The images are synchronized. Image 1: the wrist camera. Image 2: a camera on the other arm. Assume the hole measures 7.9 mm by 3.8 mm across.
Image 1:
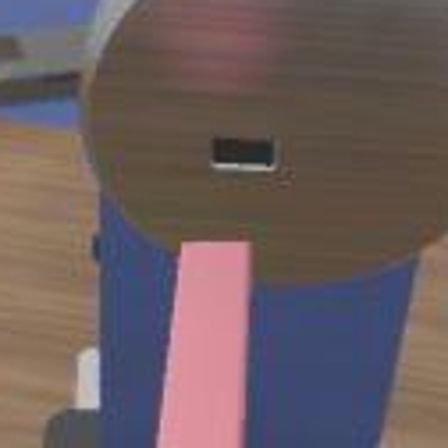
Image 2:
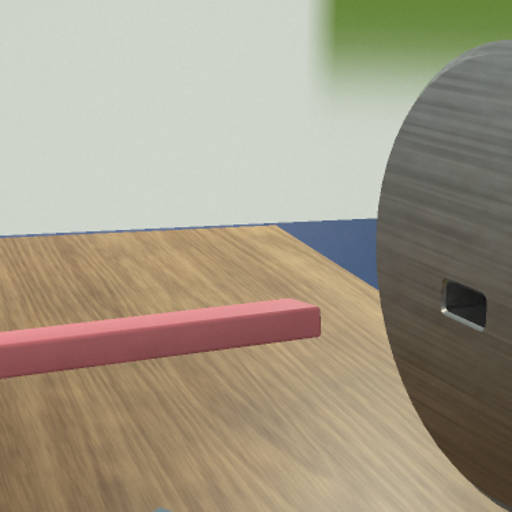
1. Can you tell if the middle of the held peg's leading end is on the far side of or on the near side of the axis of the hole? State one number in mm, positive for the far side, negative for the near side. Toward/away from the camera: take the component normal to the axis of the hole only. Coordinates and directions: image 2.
2.8

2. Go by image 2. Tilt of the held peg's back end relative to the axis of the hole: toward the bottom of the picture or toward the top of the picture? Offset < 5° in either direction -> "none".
none

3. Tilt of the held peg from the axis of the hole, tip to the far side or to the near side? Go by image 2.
Near side

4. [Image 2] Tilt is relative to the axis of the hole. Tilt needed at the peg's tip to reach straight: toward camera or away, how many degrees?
Away, 2°

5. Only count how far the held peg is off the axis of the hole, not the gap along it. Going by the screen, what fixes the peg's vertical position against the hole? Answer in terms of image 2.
Bring it lower

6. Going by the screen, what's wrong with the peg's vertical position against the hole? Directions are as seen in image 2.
It's high

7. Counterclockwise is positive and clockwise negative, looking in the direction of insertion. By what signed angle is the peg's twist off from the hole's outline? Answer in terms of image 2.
+8°
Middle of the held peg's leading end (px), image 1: x=216, y=252
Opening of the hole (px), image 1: x=243, y=154
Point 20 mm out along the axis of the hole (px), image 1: x=242, y=254
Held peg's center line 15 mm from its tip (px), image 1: x=209, y=347
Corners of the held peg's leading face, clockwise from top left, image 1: x=181, y=241, x=249, y=239, x=251, y=263, x=184, y=265
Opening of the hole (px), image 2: x=463, y=304
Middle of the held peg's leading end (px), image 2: x=306, y=316
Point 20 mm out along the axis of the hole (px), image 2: x=315, y=321
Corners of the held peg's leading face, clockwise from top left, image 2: x=290, y=297, x=321, y=306, x=322, y=337, x=291, y=327
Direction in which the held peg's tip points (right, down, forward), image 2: [0.93, -0.06, 0.36]
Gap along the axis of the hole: 19.6 mm
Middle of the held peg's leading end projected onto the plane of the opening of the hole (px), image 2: x=448, y=300
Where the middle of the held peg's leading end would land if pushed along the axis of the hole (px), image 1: x=220, y=154

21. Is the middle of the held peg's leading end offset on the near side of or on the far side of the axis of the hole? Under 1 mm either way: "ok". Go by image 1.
ok

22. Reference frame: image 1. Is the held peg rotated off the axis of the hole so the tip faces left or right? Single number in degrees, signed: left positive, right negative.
-1
